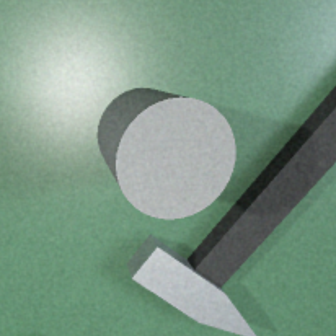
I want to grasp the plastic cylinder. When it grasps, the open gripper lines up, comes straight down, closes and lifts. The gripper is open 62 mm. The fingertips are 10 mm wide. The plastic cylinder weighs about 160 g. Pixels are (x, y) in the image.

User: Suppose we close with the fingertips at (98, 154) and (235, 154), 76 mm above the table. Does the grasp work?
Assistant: Yes.
